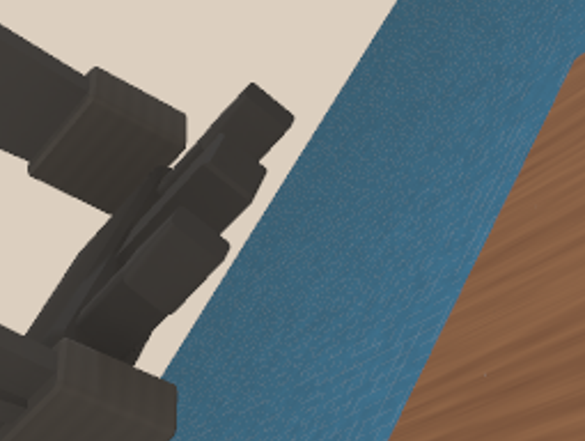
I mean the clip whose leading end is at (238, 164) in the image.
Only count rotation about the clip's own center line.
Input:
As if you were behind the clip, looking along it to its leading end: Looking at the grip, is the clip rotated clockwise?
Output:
no
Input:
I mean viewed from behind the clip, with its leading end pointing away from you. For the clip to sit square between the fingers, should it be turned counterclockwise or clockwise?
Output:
clockwise
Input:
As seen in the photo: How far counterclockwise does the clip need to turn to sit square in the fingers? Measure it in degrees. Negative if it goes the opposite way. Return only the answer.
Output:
19
